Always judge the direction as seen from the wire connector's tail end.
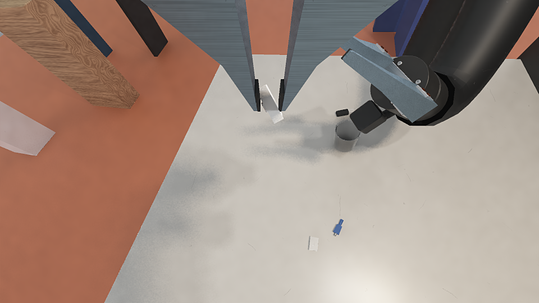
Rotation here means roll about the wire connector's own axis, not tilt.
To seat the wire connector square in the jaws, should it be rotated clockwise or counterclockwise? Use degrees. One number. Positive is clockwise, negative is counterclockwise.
29
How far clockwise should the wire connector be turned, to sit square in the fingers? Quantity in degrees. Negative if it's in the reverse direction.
29
